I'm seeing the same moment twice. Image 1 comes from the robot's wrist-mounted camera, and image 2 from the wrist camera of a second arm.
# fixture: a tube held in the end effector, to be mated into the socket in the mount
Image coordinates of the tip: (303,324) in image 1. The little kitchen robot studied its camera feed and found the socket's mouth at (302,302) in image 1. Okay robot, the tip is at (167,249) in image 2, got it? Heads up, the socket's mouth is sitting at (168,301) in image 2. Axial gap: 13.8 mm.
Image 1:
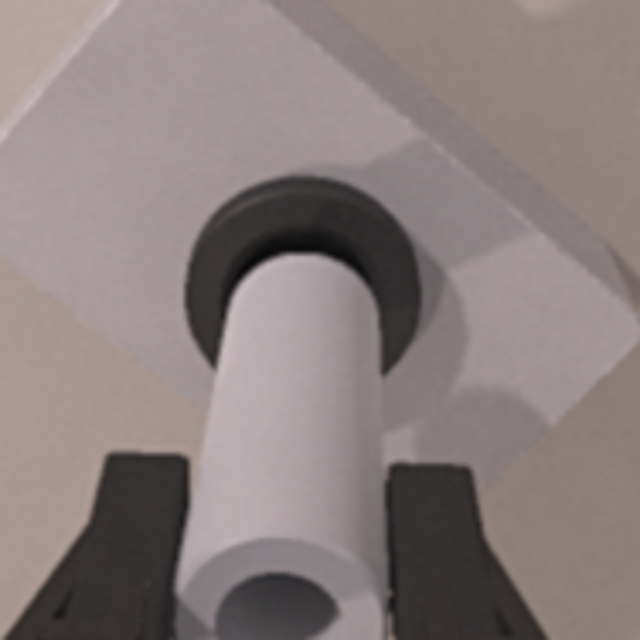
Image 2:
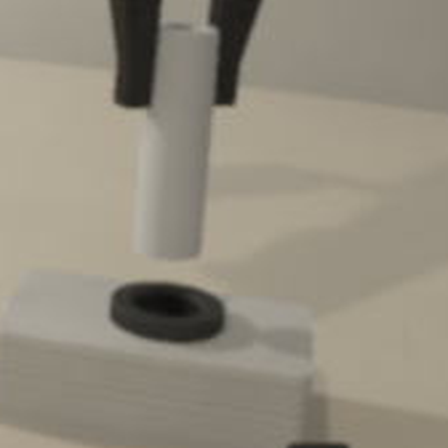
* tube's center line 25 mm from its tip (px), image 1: (295,421)
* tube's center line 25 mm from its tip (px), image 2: (174,161)
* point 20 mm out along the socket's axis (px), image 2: (177,232)
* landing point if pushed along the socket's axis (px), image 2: (162,296)
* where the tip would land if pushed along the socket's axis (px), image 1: (304,277)
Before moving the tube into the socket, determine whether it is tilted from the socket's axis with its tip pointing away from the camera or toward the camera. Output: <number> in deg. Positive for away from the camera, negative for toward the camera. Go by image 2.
-0.8
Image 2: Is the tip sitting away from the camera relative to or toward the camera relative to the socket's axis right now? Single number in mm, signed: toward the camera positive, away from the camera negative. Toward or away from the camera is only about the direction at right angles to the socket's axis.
-3.0
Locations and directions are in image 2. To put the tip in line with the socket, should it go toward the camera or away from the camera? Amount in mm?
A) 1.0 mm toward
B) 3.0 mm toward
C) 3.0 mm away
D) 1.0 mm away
B
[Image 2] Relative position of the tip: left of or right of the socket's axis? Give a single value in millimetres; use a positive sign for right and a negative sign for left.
-2.0
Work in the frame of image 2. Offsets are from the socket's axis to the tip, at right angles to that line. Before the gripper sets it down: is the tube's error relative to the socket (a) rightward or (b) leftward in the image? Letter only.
b
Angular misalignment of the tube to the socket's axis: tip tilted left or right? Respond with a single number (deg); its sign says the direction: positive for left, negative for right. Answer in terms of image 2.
-2.3
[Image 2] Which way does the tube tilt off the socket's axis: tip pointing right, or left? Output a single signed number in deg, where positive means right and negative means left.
+2.3
